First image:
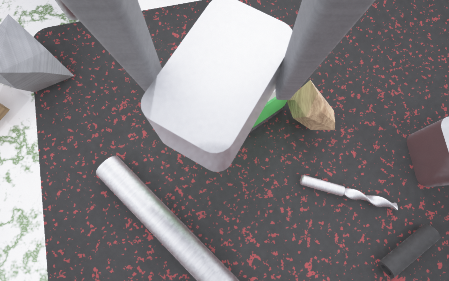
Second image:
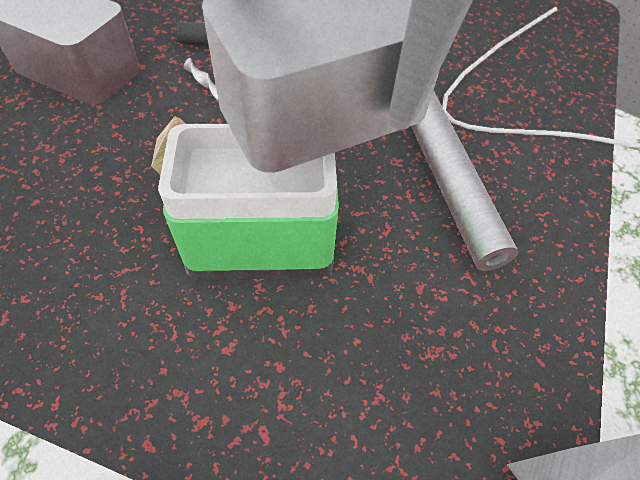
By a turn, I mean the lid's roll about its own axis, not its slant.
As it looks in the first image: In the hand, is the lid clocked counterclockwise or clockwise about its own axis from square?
clockwise
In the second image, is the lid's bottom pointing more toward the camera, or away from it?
away
